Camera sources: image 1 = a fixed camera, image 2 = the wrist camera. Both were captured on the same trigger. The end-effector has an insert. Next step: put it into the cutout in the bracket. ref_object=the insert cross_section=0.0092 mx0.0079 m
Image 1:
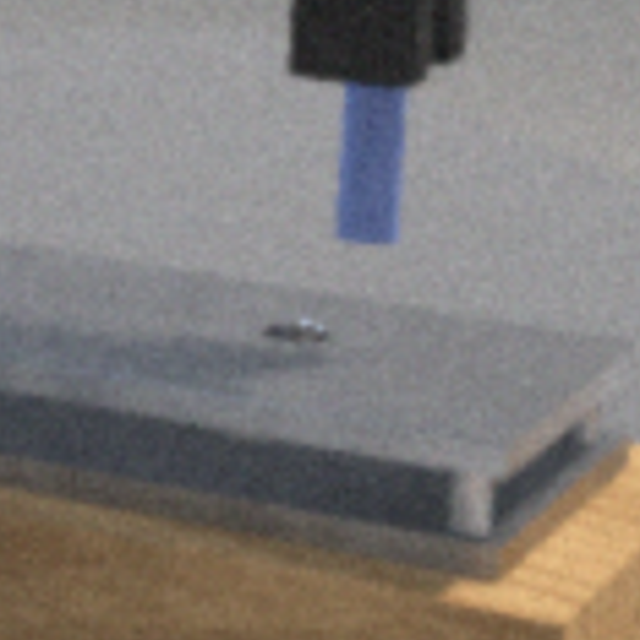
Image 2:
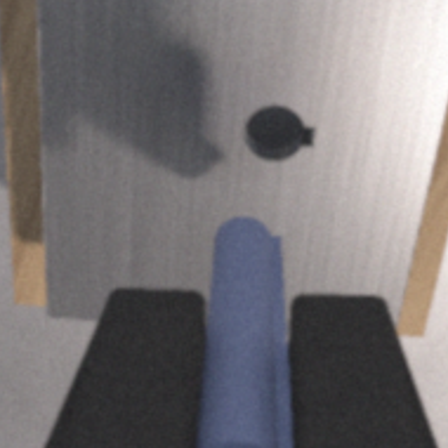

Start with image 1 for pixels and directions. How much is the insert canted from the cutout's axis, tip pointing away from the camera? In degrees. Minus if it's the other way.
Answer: 0
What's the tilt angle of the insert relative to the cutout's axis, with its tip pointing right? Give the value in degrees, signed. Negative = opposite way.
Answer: 0
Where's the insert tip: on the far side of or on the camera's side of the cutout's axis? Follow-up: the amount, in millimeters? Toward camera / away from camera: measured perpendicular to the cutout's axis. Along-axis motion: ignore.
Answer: Camera's side, 6.5 mm
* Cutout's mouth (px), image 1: (295, 333)
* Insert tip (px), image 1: (366, 238)
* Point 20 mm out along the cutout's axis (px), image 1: (303, 181)
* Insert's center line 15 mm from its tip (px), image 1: (373, 122)
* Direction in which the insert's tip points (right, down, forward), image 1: [-0.06, 1.00, 0.04]
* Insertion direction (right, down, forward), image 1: [-0.05, 1.00, 0.05]
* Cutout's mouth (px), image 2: (274, 134)
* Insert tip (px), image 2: (243, 241)
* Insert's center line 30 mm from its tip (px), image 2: (238, 397)
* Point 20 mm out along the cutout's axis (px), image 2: (277, 200)
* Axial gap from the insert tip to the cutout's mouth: 14.7 mm
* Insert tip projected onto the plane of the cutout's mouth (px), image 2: (245, 189)
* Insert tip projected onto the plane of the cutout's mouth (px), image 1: (359, 350)
